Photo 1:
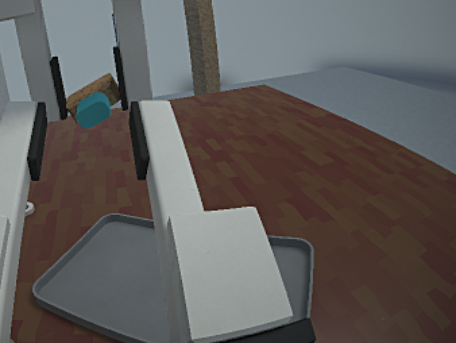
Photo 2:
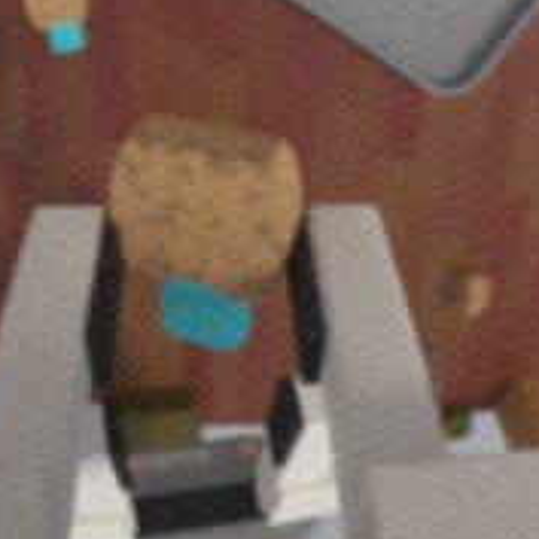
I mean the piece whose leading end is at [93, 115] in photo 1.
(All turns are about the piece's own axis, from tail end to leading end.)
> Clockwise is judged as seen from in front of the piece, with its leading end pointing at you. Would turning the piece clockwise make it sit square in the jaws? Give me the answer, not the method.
yes

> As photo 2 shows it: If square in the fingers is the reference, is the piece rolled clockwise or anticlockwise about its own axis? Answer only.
clockwise

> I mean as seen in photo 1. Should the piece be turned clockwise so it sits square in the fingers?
yes

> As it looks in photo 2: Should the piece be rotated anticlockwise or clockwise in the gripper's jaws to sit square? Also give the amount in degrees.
anticlockwise, 21.9 degrees
